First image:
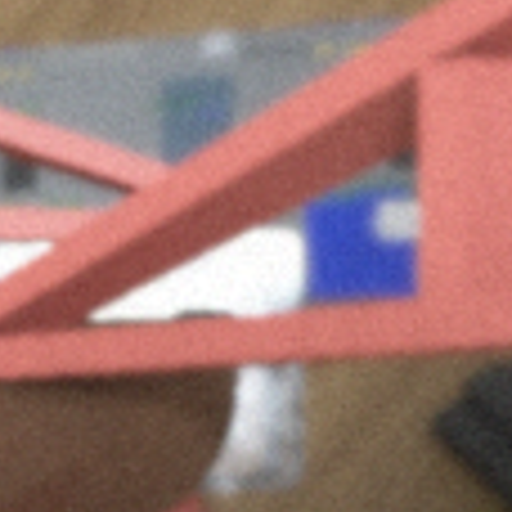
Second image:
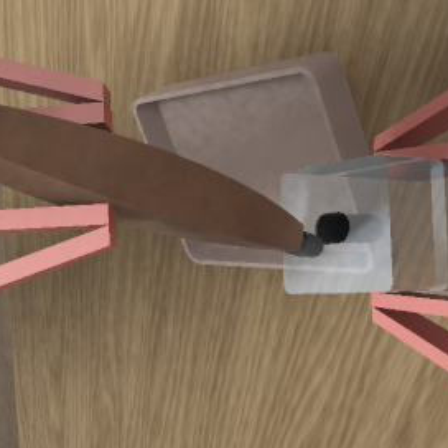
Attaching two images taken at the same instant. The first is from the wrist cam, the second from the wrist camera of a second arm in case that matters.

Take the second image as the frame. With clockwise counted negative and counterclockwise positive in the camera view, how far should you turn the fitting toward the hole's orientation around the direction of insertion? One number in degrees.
+5°
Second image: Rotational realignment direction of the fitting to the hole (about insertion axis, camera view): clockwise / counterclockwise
counterclockwise
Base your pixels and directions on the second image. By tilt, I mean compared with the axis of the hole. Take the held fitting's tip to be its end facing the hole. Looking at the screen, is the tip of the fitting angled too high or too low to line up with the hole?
Too low
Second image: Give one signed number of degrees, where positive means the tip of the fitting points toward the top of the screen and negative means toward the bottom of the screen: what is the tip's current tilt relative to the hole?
-10
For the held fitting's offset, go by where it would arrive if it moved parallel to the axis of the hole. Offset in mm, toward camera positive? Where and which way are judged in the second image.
-2.8 mm
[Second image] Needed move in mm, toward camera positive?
2.8 mm
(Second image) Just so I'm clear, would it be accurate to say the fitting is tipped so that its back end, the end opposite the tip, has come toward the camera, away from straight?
Yes
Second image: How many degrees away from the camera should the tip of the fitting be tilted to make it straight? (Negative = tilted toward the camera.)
-14°
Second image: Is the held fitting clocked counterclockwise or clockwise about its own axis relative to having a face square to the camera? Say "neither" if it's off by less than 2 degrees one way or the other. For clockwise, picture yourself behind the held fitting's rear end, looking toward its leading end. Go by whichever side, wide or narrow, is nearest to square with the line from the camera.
Counterclockwise
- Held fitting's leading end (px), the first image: (206, 330)
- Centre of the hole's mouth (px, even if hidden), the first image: (144, 365)
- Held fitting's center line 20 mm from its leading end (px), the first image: (116, 396)
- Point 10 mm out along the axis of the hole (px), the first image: (154, 362)
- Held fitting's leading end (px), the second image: (308, 246)
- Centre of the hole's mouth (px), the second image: (332, 228)
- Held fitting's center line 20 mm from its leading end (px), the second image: (187, 205)
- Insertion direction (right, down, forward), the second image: [0.88, 0.01, 0.47]
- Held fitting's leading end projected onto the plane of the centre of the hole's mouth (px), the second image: (312, 246)
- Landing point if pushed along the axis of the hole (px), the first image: (205, 330)
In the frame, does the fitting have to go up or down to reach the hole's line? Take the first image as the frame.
It has to go down in the frame.
